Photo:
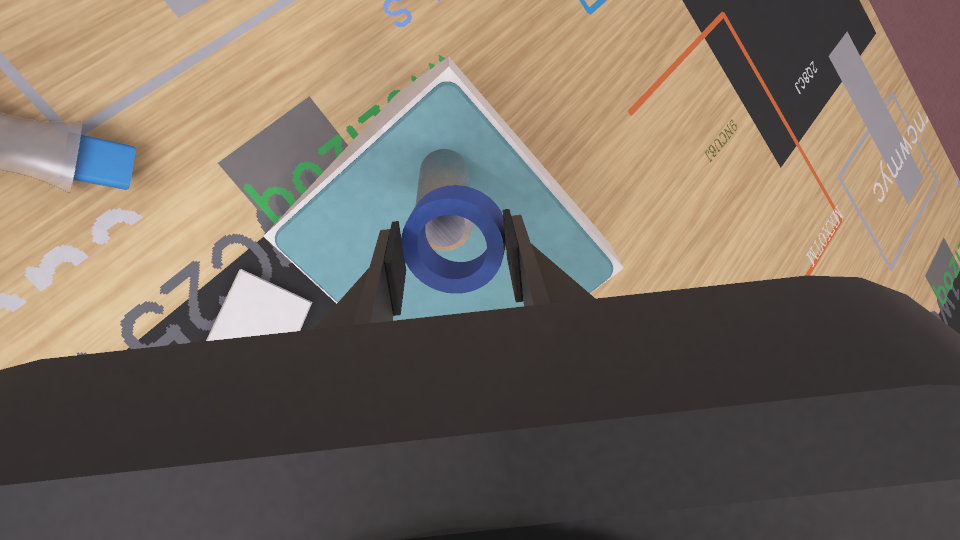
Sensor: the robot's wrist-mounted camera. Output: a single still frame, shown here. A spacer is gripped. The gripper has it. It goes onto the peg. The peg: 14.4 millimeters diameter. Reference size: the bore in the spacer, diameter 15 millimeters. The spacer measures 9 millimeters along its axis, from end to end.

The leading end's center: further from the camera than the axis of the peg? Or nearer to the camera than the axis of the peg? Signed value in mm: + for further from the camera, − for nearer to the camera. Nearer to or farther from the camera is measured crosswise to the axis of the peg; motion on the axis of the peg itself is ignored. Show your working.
Leading end at (458, 231), peg at (443, 226)
Gap along the axis ≈ 11.4 mm
Pushed straight on, it lands at (457, 214)
Its miss has a component of 11.6 px nearer to the camera
Scale that way ≈ 3.94 px/mm
Offset = 11.6 / 3.94 = 2.9 mm
Final answer: -2.9
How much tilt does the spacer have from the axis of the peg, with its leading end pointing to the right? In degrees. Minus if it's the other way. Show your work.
Leading end at (458, 231)
10 mm back along its center line: (451, 250)
If it were straight, that would be at (458, 248)
The difference has a component of 7.9 px to the left
At about 4.74 px/mm, that's 7.9 / 4.74 = 1.7 mm
Its tail end leans asin(1.7 / 10) = 10° that way, so its leading end points to the right
Final answer: 10
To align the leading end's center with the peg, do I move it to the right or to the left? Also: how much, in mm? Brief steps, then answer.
Leading end at (458, 231), peg at (443, 226)
Gap along the axis ≈ 11.4 mm
Pushed straight on, it lands at (457, 214)
Its miss has a component of 14.2 px to the right
Scale that way ≈ 4.19 px/mm
Offset = 14.2 / 4.19 = 3.4 mm
Final answer: left, 3.4 mm
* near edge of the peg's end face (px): (443, 205)
